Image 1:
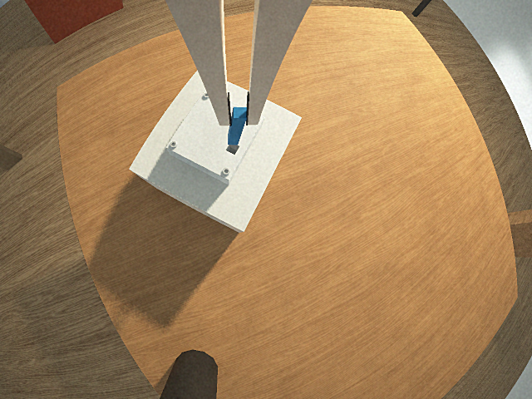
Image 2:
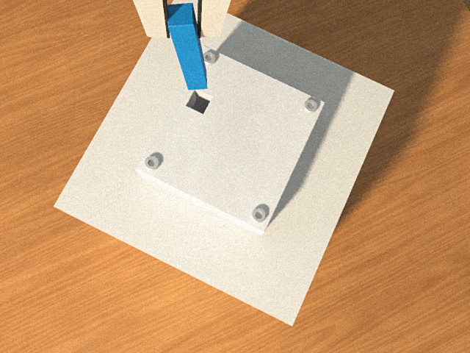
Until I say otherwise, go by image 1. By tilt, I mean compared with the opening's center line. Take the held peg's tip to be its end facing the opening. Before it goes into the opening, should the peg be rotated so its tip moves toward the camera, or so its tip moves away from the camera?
It should be rotated so its tip moves toward the camera.
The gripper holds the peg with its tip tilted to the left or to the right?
The tip is tilted to the left.
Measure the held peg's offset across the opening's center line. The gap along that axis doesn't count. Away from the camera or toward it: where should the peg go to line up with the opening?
Away from it
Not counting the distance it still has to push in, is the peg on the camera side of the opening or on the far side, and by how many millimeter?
On the camera side, 1.0 mm.
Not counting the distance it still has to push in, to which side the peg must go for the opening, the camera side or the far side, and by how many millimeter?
To the far side, 1.0 mm.
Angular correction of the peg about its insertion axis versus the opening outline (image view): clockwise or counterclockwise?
clockwise
